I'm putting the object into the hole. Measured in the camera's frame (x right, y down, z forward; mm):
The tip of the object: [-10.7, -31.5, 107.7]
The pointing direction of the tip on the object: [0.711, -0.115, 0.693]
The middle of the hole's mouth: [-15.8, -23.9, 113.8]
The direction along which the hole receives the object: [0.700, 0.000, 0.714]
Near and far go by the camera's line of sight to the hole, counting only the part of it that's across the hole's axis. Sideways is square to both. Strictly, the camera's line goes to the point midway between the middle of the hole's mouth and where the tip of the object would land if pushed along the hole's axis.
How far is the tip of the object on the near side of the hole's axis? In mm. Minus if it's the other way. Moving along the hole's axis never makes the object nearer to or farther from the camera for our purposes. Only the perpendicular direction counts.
5

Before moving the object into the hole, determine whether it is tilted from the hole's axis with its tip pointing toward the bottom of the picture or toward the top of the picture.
up

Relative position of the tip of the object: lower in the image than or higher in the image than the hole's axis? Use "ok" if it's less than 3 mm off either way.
higher
